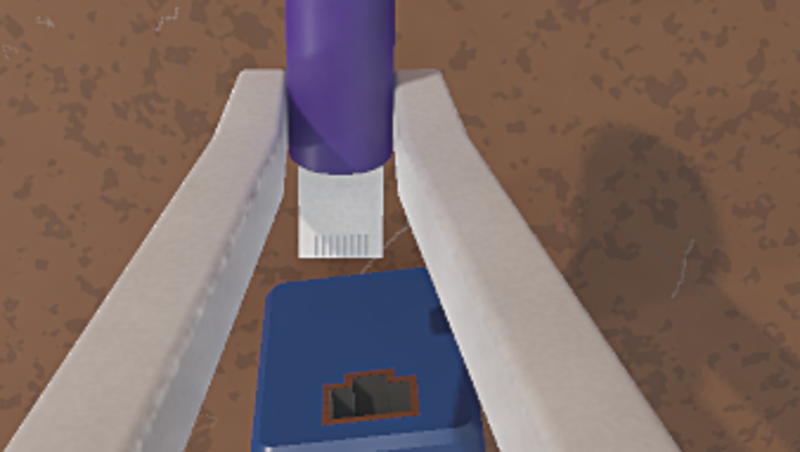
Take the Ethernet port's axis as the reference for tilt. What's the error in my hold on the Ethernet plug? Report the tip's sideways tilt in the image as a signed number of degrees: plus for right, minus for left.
-7°

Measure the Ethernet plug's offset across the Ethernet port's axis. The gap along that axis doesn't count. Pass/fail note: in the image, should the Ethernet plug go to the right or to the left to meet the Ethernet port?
To the right

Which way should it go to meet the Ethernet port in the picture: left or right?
Right

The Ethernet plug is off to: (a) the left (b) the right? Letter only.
a

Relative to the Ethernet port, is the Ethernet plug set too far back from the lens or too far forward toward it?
Too far back from the lens, 3.8 mm.

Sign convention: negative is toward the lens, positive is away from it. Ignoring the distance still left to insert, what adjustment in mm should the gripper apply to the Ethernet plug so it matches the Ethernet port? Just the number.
-3.8

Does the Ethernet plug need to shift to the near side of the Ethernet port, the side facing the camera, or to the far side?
near
